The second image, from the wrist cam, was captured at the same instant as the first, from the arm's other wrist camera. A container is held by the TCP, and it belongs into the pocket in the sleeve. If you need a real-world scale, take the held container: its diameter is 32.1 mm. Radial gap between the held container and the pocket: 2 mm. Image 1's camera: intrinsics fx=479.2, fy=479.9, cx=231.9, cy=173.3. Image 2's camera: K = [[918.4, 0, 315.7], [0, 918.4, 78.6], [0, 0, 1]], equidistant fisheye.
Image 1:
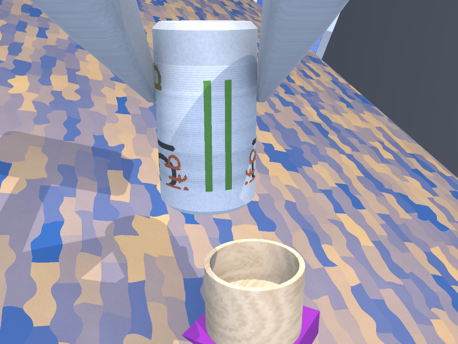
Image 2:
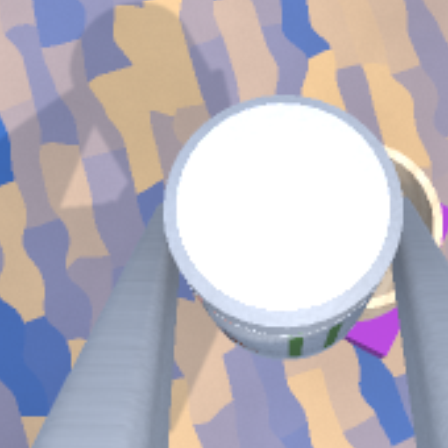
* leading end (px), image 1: (208, 198)
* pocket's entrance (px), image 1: (254, 262)
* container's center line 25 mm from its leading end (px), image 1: (206, 127)
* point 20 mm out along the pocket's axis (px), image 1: (255, 217)
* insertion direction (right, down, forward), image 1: [0.00, 0.94, 0.34]
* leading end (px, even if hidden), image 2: (285, 278)
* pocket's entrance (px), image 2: (357, 223)
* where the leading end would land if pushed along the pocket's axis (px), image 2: (286, 300)
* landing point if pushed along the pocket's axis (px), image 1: (209, 287)
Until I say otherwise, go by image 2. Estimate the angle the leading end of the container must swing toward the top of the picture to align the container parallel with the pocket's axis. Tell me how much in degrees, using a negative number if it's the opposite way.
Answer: 1
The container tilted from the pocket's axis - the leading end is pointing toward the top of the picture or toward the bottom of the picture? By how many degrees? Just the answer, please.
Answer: 1° down
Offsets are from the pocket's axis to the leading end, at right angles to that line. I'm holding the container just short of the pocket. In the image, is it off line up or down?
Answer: down
